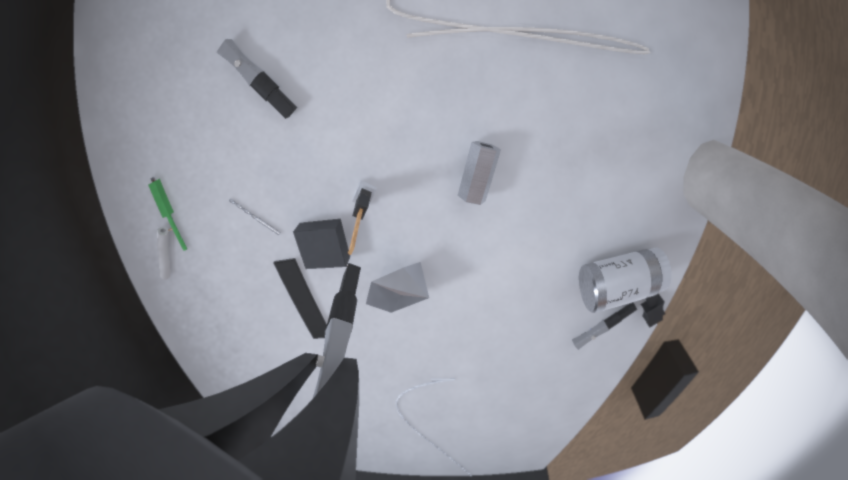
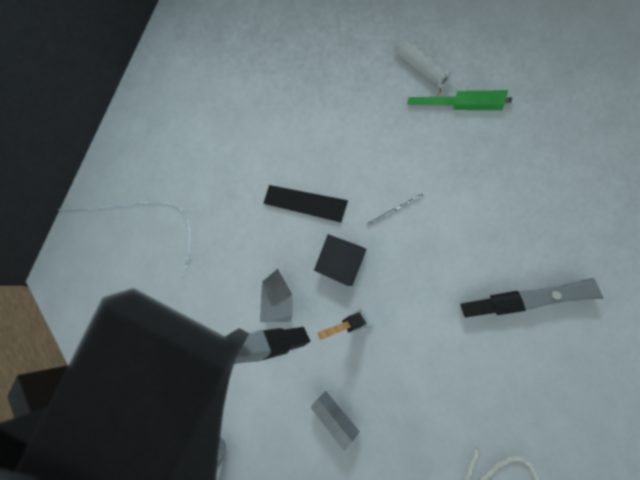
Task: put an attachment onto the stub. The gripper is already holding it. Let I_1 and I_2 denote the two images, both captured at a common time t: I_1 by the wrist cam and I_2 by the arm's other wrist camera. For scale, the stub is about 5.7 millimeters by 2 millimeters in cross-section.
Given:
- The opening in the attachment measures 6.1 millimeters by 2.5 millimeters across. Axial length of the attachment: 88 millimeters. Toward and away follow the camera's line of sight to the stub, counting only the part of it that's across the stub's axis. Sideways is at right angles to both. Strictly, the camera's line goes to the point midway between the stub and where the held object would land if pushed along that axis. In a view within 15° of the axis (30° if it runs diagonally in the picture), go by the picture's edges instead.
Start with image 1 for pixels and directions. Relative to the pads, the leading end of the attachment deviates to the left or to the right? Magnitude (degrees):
left, 2.8 degrees
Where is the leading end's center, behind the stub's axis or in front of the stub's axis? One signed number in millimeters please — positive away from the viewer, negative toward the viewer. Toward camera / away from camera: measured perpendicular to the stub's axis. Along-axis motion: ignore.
5.0
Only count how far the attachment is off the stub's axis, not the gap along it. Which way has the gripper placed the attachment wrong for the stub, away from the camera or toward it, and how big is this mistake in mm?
Away from the camera, 5.0 mm.
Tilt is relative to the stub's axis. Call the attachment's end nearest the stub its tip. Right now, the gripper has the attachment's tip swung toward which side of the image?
Right
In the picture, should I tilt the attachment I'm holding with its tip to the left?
Yes
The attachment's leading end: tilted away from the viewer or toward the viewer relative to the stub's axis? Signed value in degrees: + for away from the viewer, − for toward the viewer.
-4.5
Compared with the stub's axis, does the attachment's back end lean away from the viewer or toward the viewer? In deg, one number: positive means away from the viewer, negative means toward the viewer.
4.5
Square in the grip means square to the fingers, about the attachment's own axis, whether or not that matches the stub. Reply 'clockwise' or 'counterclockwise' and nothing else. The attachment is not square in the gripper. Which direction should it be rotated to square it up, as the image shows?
counterclockwise
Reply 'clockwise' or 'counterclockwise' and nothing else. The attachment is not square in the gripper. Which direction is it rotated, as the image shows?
clockwise
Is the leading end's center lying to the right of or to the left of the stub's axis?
right
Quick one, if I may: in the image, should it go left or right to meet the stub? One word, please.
left
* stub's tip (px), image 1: x=351, y=251
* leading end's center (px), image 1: x=352, y=271
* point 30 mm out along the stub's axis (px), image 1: x=344, y=283
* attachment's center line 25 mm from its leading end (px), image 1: x=344, y=302
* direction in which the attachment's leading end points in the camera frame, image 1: [-0.02, -0.60, 0.80]
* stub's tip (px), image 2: x=319, y=336
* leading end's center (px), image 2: x=303, y=336
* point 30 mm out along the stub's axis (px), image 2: x=295, y=345
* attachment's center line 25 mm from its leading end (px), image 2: x=280, y=341
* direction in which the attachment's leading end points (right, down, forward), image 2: [0.53, 0.19, 0.83]
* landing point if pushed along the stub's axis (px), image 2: x=313, y=333
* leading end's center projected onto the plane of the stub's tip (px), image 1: x=354, y=258
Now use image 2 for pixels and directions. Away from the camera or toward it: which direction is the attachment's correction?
Toward the camera.
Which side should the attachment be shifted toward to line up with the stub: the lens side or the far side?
the lens side
